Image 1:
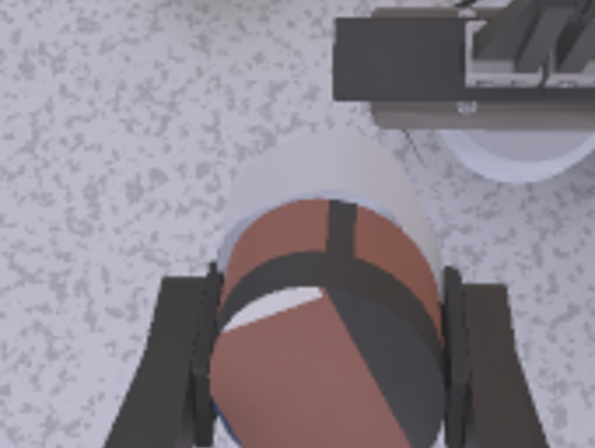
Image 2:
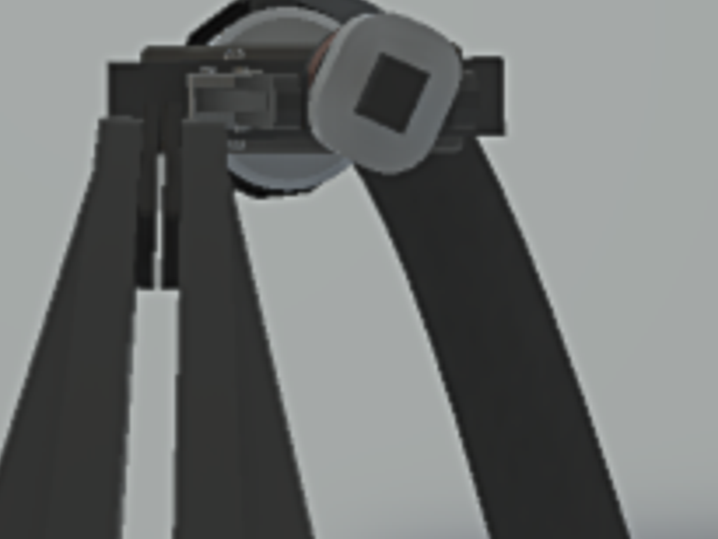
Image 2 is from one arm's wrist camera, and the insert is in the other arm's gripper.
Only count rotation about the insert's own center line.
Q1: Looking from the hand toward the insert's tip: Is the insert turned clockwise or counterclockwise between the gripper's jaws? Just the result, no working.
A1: counterclockwise
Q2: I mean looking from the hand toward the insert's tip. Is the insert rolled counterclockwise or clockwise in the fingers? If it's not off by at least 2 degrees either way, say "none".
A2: counterclockwise
